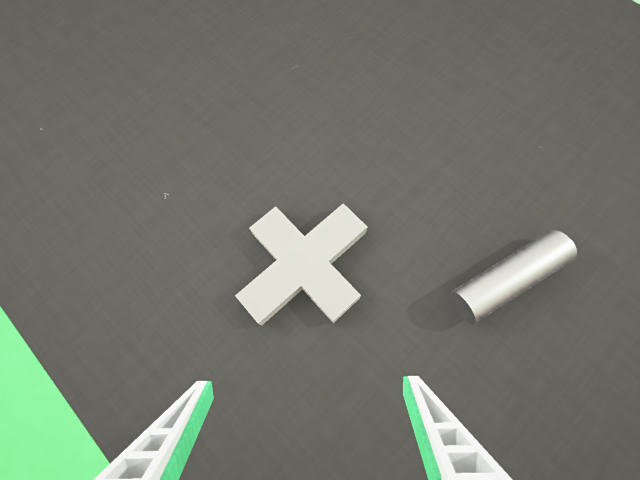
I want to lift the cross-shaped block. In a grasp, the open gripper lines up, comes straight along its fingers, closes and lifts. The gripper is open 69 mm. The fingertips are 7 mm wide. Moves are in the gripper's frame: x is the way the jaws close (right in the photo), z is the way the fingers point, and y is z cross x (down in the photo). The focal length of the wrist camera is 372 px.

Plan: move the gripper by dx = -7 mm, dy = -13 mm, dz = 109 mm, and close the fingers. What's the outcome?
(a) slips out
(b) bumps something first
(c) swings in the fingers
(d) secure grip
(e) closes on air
d
